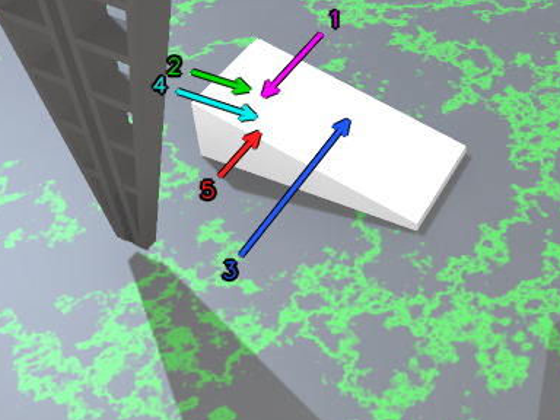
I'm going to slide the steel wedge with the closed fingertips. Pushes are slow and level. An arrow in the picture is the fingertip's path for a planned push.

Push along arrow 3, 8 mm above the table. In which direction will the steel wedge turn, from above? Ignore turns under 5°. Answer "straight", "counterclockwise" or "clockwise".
counterclockwise
